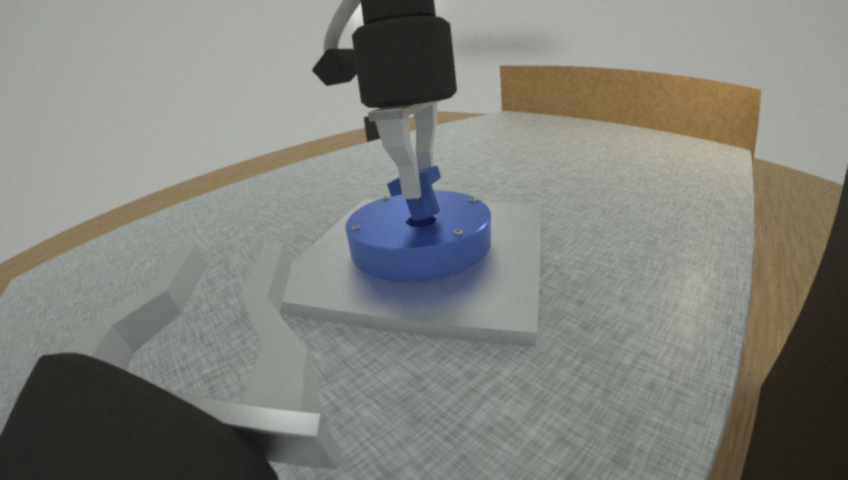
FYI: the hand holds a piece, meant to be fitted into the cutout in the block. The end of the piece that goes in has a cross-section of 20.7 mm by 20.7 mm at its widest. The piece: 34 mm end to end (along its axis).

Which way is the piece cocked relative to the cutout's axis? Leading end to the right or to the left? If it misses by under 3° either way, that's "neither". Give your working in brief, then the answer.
Leading end at (426, 215)
10 mm back along its center line: (422, 203)
If it were straight, that would be at (425, 203)
The difference has a component of 2.8 px to the left
At about 1.31 px/mm, that's 2.8 / 1.31 = 2.1 mm
Its back end leans asin(2.1 / 10) = 12° that way, so its leading end points to the right
So: Right

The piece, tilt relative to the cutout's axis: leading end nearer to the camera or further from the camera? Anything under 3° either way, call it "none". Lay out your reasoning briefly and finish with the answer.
Leading end at (426, 215)
10 mm back along its center line: (422, 203)
If it were straight, that would be at (425, 203)
The difference has a component of 0.9 px further from the camera
At about 0.47 px/mm, that's 0.9 / 0.47 = 1.9 mm
Its back end leans asin(1.9 / 10) = 11° that way, so its leading end points nearer to the camera
So: Nearer

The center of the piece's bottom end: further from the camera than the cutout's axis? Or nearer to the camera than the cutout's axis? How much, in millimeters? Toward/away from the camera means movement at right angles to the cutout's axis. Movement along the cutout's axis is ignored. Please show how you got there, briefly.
Leading end at (426, 215), cutout at (421, 220)
Gap along the axis ≈ 4.7 mm
Pushed straight in, it lands at (426, 220)
Its miss has a component of 0.7 px nearer to the camera
Scale that way ≈ 0.51 px/mm
Offset = 0.7 / 0.51 = 1.4 mm
So: Nearer, 1.4 mm

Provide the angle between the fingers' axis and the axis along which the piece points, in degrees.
15°

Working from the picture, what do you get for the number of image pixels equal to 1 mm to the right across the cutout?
1.3

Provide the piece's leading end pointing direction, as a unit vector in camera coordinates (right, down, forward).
[0.30, 0.92, 0.26]
